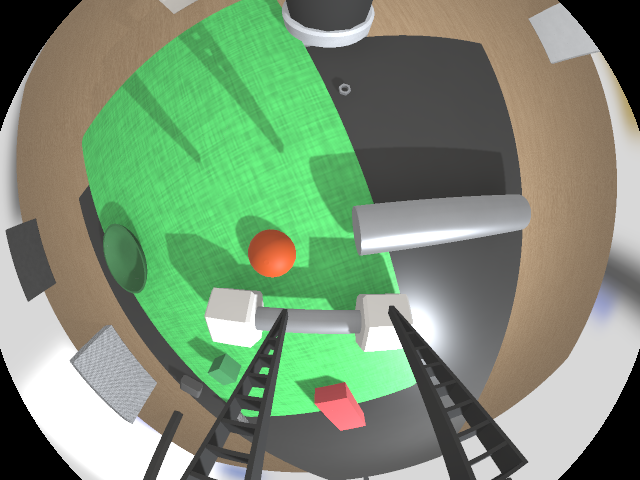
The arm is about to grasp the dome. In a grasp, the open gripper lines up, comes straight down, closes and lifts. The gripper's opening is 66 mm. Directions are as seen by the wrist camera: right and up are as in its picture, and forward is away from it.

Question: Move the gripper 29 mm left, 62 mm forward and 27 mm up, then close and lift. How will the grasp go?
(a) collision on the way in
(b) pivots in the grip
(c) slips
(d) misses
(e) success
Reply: a

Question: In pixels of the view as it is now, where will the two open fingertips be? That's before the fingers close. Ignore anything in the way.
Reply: [266, 261] and [338, 261]

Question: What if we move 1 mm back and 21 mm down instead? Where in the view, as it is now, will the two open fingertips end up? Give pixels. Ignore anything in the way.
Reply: [288, 342] and [386, 338]

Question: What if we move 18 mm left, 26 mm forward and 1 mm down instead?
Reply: [269, 302] and [355, 301]

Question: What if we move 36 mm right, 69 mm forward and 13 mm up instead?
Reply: [336, 276] and [401, 273]

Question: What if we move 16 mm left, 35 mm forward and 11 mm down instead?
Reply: [275, 309] and [355, 309]
